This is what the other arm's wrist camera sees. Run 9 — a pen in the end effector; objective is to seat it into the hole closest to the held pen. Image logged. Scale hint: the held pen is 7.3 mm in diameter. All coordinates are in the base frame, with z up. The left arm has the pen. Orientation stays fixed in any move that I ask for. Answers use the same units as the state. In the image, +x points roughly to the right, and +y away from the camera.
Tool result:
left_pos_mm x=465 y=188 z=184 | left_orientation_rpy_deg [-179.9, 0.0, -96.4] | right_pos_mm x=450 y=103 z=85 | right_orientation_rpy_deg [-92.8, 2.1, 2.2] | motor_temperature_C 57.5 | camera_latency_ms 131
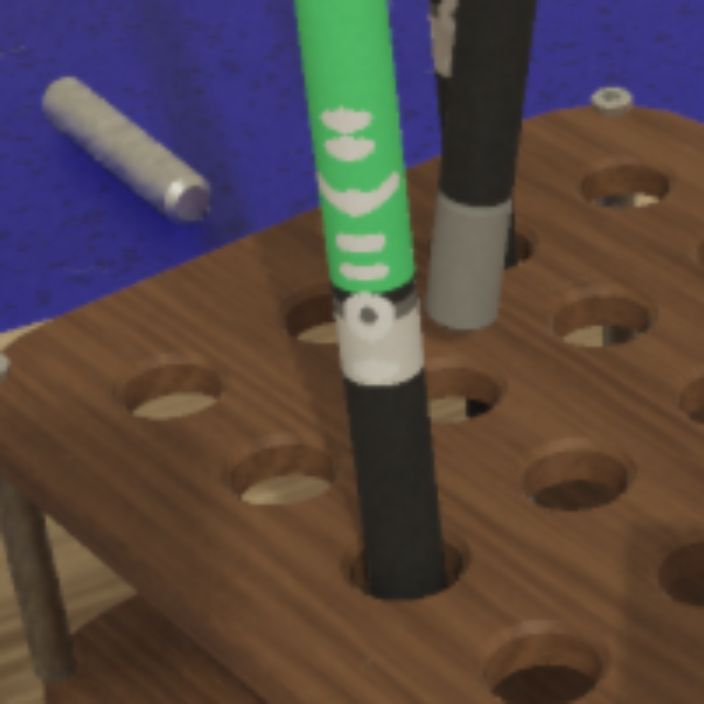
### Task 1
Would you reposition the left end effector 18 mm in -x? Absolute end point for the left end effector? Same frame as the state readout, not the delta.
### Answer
x=447 y=188 z=184

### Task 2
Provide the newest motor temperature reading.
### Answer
57.5 C
